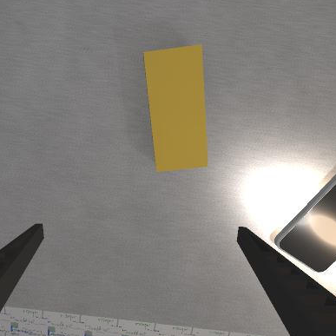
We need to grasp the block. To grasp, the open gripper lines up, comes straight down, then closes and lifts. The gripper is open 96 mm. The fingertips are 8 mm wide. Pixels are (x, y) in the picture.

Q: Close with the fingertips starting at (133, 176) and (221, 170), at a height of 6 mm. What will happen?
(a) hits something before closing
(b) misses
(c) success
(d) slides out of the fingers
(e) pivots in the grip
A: b
